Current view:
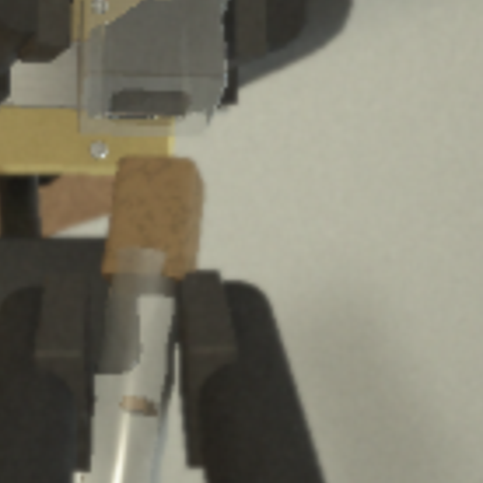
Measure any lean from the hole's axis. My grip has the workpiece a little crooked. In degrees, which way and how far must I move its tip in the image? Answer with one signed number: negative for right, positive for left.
9°

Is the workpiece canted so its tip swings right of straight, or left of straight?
Right

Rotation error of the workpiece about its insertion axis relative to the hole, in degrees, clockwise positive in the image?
-19

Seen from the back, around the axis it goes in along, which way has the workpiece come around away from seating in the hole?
Counterclockwise

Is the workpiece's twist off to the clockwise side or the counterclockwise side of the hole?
counterclockwise

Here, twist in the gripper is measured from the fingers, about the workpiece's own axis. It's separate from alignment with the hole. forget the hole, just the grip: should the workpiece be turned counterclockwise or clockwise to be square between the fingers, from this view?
clockwise

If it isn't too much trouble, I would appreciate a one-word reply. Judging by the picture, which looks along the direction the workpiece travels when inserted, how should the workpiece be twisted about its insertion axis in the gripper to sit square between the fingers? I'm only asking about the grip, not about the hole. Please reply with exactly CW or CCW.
CW

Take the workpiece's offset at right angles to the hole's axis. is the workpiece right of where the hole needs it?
yes

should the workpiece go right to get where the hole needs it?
no
